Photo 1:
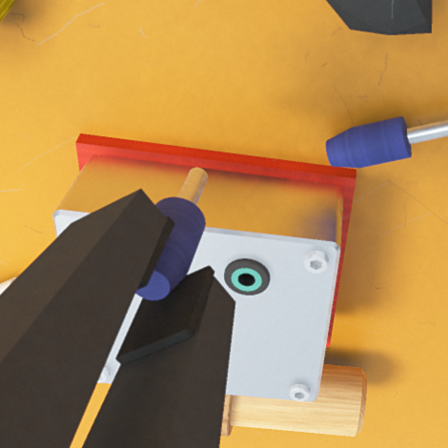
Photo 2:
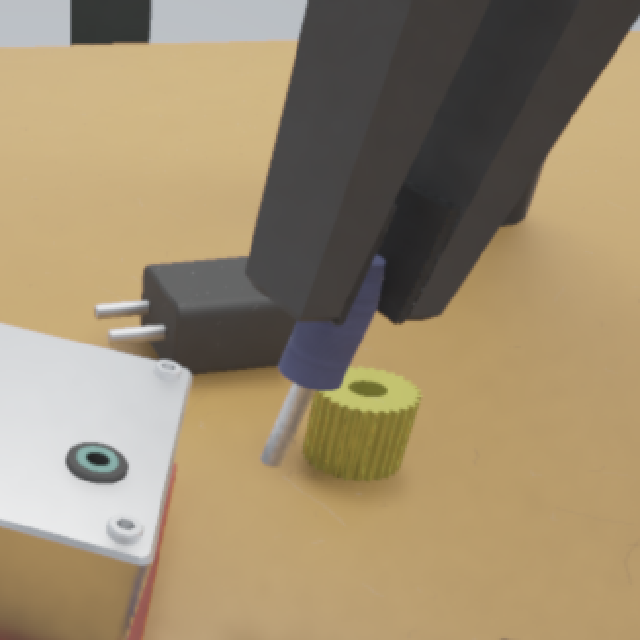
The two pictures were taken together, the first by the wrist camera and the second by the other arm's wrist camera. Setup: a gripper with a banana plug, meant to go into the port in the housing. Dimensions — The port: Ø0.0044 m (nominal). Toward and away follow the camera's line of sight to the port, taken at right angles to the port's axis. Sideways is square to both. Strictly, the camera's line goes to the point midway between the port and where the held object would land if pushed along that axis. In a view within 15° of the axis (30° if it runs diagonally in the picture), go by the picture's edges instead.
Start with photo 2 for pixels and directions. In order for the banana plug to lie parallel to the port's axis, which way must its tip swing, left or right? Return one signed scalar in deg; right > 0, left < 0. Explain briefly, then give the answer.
Tip at (270, 463)
20 mm back along its center line: (314, 364)
If it were straight, that would be at (310, 364)
The difference has a component of 3.9 px right
At about 6.31 px/mm, that's 3.9 / 6.31 = 0.6 mm
Its tail end leans asin(0.6 / 20) = 2° that way, so its tip points left
So: 2
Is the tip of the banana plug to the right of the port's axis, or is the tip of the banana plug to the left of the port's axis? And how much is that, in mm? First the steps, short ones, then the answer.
Tip at (270, 463), port at (97, 459)
Gap along the axis ≈ 1.1 mm
Pushed straight in, it lands at (268, 468)
Its miss has a component of 165.1 px right
Scale that way ≈ 5.7 px/mm
Offset = 165.1 / 5.7 = 29.0 mm
So: right, 29.0 mm
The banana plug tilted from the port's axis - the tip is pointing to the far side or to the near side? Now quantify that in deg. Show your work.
Tip at (270, 463)
20 mm back along its center line: (314, 364)
If it were straight, that would be at (310, 364)
The difference has a component of 1.1 px to the far side
At about 2.59 px/mm, that's 1.1 / 2.59 = 0.4 mm
Its tail end leans asin(0.4 / 20) = 1° that way, so its tip points to the near side
So: near side, 1°
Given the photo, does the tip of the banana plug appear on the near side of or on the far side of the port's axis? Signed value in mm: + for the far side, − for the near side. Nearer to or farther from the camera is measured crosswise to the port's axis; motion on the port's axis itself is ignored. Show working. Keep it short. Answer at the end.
Photo 2: tip at (270, 463), port at (97, 459)
Photo 1: tip at (198, 174), port at (246, 279)
Let g be the gap along the axis, d the offset away from photo 2's camera, and s the offset to the right in photo 2
s ≈ 29.0 mm
In photo 2 it looks 6.0 mm out along the axis: 0.83 g + 0.55 d - 0.07 s = 6.0
In photo 1 it looks -14.8 mm across the axis (right is positive): -1.0 d - 0.07 s = -14.8
Solving: g = 1.2 mm, d = 12.8 mm
So: 12.8
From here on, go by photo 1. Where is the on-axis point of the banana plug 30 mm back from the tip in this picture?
(162, 256)
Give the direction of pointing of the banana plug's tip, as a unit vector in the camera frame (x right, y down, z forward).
[0.00, -0.60, 0.80]
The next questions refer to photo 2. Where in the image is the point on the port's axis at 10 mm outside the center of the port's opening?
(109, 410)
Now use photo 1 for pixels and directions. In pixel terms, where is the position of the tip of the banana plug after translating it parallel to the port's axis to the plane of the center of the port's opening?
(199, 171)
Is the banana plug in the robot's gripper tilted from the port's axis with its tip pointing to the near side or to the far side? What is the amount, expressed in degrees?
far side, 2°
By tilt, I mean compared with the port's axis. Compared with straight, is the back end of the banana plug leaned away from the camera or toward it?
Toward the camera
